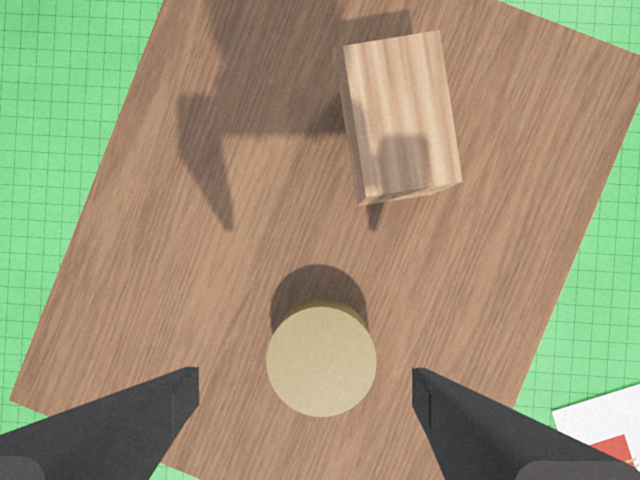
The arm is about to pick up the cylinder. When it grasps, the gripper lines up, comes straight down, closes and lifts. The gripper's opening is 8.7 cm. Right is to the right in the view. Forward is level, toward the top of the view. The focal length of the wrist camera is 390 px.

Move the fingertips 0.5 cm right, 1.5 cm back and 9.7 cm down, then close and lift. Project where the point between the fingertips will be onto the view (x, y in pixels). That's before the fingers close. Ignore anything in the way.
(321, 351)

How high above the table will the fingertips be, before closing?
1.2 cm

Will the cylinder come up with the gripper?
Yes

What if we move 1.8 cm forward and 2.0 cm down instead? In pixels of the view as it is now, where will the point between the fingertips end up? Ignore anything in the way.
(307, 330)

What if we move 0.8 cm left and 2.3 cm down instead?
(291, 367)

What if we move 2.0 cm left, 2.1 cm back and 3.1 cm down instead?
(268, 403)

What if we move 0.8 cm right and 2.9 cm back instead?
(324, 457)

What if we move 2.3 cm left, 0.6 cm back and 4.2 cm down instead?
(265, 366)

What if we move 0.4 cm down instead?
(305, 382)

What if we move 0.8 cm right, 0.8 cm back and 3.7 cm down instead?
(325, 374)

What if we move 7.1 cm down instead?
(312, 340)
